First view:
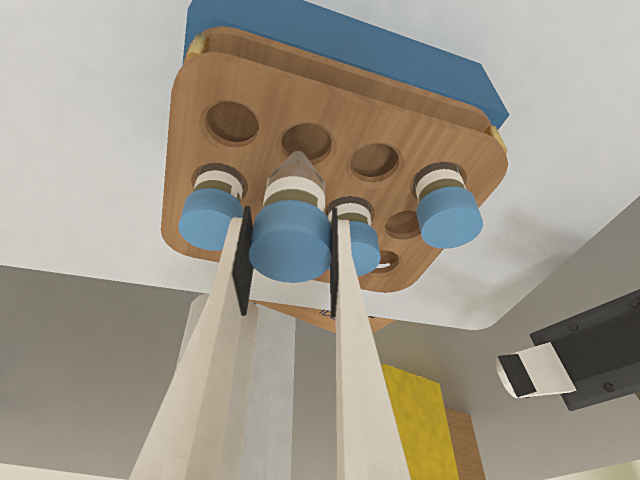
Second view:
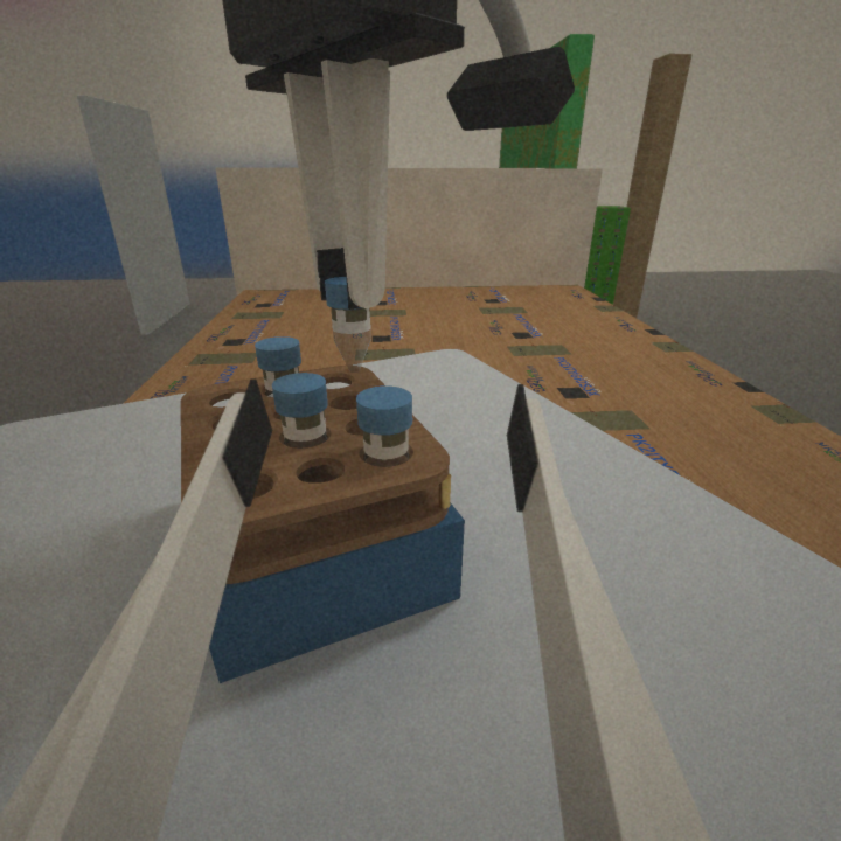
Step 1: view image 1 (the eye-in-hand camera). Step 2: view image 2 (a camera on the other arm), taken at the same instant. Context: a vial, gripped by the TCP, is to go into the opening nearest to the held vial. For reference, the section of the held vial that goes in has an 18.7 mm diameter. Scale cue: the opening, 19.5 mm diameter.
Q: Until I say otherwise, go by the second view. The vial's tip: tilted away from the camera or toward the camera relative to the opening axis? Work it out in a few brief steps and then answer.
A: Tip at [354, 371]
30 mm back along its center line: [350, 313]
If it were straight, that would be at [350, 313]
The difference has a component of 0.5 px away from the camera
At about 0.54 px/mm, that's 0.5 / 0.54 = 0.9 mm
Its back end leans asin(0.9 / 30) = 2° that way, so its tip points toward the camera
Answer: toward
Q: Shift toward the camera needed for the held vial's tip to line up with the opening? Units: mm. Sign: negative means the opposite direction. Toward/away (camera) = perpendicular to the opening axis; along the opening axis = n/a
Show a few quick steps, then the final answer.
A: The second view: tip at [354, 371], opening at [348, 400]
The first view: tip at [298, 156], opening at [306, 148]
Let g be the gap along the axis, d the offset away from the second view's camera, and s the offset to the right in the second view
s ≈ 4.1 mm
In the second view it looks 14.8 mm out along the axis: 0.91 g + 0.42 d = 14.8
In the first view it looks -2.8 mm across the axis (right is positive): -0.85 d + 0.52 s = -2.8
Solving: g = 13.6 mm, d = 5.8 mm
Answer: 5.8
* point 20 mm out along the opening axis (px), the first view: [305, 183]
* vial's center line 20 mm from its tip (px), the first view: [295, 195]
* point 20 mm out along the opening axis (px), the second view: [345, 363]
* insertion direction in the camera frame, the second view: [0.00, 0.89, 0.46]
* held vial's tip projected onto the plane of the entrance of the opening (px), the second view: [356, 395]
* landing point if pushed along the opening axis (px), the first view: [299, 133]
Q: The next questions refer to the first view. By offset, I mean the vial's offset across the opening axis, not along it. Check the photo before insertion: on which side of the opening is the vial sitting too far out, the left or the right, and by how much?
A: The left, 2.9 mm
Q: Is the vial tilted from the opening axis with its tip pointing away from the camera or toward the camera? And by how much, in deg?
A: 1° away
